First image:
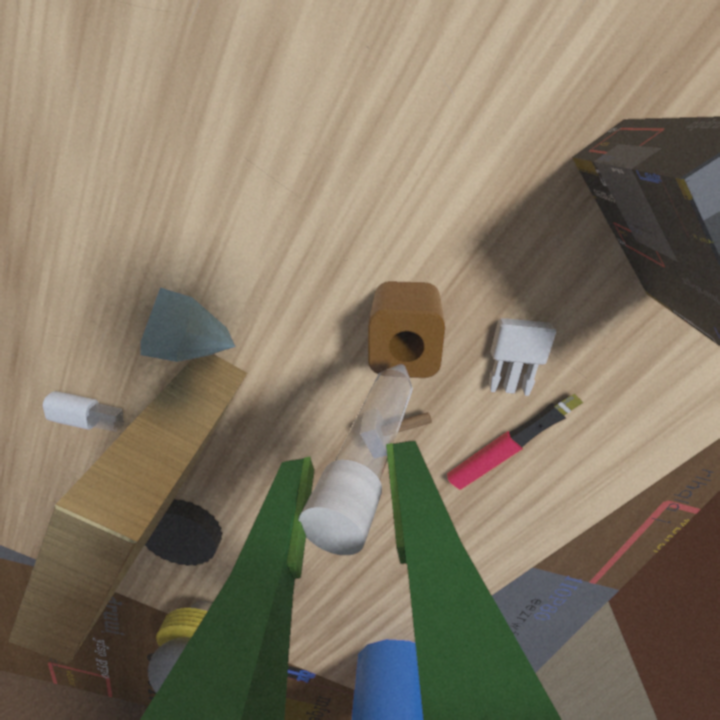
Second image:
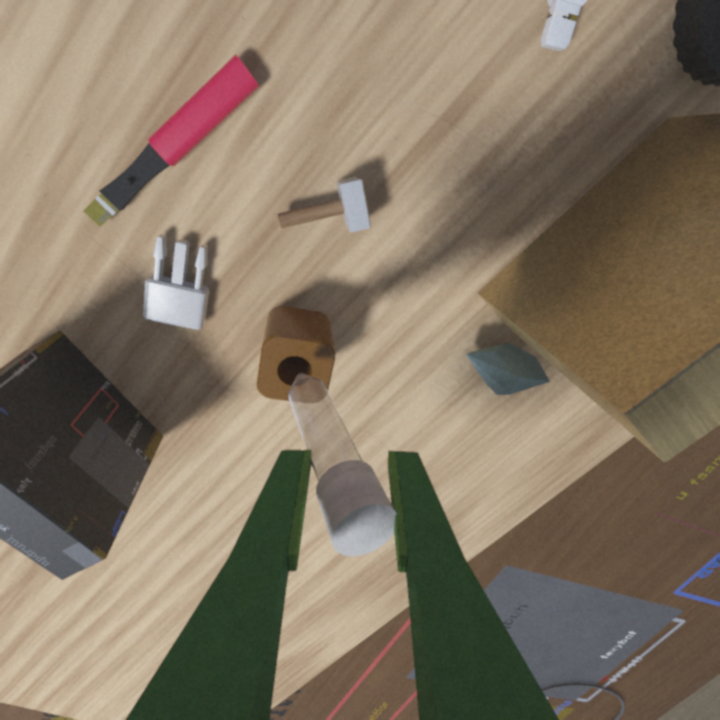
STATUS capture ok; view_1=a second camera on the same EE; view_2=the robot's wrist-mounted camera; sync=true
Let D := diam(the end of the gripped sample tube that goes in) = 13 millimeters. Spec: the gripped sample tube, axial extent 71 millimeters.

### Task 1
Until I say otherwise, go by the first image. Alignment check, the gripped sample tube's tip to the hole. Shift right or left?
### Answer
right
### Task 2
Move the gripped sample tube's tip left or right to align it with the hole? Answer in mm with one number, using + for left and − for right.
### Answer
-1.9
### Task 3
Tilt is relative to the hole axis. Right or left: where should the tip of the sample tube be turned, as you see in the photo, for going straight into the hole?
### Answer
left
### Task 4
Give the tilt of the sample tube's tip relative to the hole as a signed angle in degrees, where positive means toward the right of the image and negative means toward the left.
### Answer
+11°
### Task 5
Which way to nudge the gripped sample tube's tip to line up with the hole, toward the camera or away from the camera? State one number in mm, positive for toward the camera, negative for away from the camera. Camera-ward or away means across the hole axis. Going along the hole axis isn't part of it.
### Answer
3.4
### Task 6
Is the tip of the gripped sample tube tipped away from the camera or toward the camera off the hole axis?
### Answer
toward
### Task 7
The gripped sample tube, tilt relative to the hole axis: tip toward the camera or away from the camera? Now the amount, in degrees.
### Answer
toward, 2 deg
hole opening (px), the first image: [406, 346]
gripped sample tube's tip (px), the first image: [400, 368]
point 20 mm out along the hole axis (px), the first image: [406, 374]
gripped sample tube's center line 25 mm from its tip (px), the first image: [383, 409]
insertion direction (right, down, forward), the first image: [0.11, -0.49, 0.87]
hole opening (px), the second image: [294, 371]
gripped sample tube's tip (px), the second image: [300, 377]
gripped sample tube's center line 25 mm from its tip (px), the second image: [316, 415]
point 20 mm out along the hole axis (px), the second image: [294, 399]
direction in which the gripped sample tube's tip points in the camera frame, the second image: [-0.33, -0.44, 0.84]
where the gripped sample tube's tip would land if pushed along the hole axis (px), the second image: [300, 364]
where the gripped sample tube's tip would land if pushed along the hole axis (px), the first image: [401, 354]
